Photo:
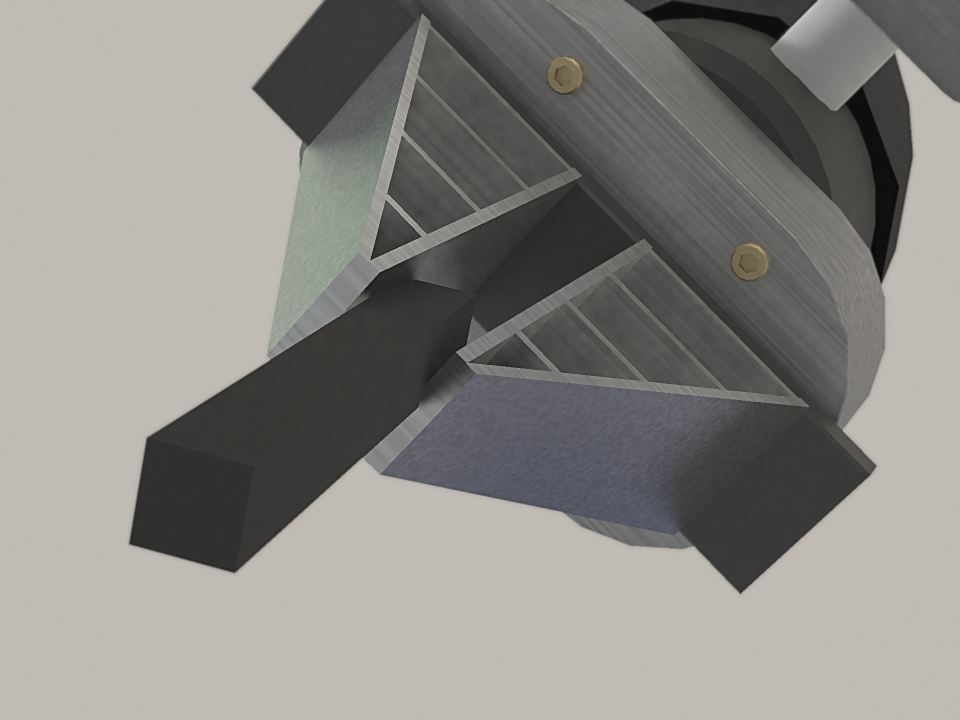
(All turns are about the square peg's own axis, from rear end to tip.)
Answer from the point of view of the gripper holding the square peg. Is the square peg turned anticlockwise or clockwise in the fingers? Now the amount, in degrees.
32 degrees clockwise
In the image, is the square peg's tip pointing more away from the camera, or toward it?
toward
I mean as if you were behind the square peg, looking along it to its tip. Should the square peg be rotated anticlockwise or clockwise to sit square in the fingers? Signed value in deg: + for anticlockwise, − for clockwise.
32
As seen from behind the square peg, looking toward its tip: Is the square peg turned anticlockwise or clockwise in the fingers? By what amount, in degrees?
32 degrees clockwise
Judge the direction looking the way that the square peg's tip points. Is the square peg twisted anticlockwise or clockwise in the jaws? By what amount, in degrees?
32 degrees clockwise
